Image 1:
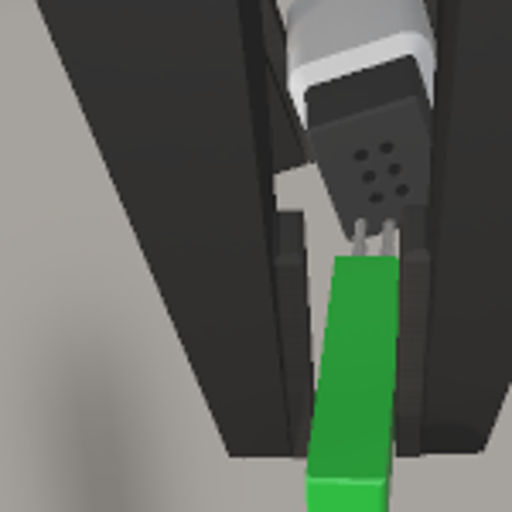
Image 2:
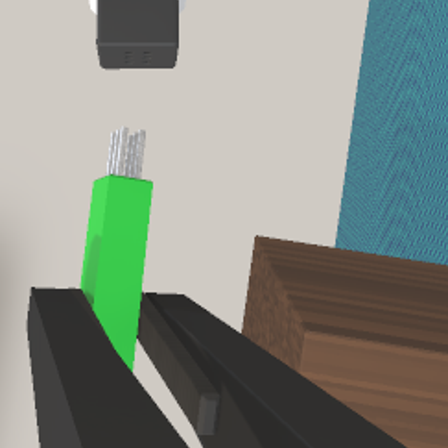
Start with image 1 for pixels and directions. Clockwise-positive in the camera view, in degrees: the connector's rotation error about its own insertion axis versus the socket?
17°
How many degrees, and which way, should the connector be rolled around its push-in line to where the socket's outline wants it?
17° counterclockwise.
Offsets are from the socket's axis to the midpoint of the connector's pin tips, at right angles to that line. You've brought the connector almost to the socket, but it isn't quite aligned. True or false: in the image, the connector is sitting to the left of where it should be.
True
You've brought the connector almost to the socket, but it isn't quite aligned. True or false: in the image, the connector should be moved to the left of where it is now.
False
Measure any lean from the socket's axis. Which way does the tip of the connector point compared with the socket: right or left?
Right
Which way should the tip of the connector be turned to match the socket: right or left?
Left
